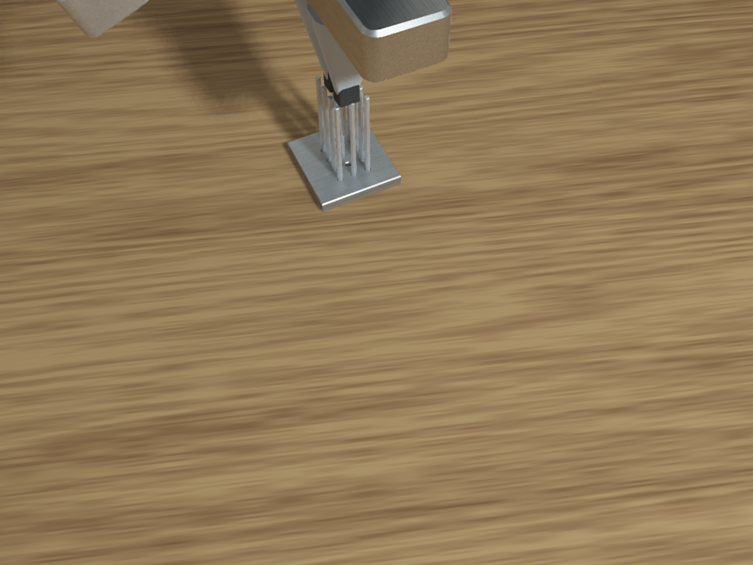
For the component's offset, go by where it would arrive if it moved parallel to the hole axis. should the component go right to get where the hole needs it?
yes

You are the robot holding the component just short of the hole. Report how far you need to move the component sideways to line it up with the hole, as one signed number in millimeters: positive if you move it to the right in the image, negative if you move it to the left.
+1.1 mm

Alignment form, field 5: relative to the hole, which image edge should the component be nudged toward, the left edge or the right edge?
Right edge
